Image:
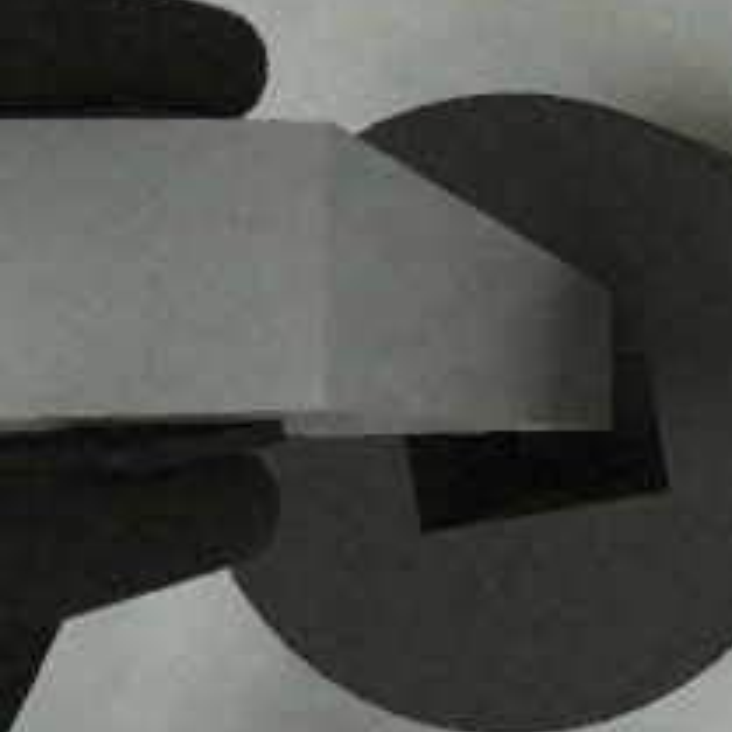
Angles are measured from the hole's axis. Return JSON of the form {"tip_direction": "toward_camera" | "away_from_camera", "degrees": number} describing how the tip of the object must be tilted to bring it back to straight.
{"tip_direction": "toward_camera", "degrees": 10}

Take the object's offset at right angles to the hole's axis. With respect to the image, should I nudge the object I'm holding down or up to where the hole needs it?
down

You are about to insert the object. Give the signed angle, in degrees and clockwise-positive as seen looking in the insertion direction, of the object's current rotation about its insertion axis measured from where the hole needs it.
+8°

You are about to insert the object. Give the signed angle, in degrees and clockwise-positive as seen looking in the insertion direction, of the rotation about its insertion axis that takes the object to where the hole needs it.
-8°

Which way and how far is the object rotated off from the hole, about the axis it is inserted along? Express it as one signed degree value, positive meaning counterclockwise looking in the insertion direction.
-8°

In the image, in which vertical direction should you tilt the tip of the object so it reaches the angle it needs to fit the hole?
Up
